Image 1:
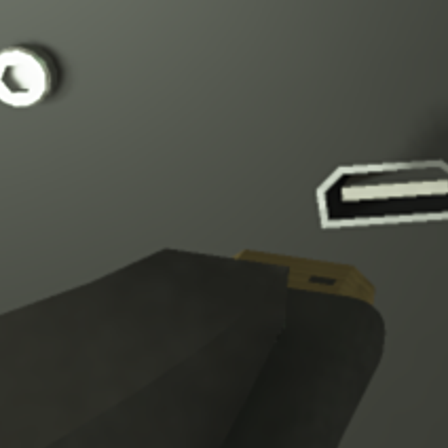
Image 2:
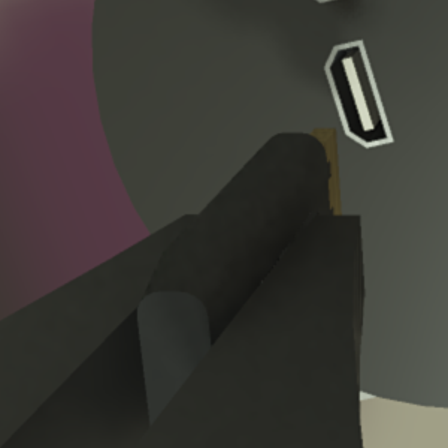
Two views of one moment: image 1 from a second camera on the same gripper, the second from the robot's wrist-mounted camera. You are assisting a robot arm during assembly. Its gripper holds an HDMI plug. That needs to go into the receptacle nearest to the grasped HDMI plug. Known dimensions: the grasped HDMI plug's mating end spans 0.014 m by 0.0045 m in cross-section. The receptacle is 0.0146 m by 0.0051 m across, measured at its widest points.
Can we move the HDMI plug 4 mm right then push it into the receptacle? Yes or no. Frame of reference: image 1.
No. Twist the HDMI plug 14° counterclockwise, as seen from its tail end. Then make that move, and slide it straight in.
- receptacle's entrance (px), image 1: (394, 193)
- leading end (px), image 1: (298, 279)
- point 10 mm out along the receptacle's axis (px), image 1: (372, 228)
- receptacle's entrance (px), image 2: (356, 96)
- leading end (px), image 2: (322, 179)
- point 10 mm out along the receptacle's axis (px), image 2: (337, 119)
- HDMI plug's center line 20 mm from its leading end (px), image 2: (269, 252)
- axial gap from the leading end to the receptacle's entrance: 21 mm
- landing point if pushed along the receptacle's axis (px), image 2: (364, 121)
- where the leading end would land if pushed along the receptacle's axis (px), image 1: (355, 195)
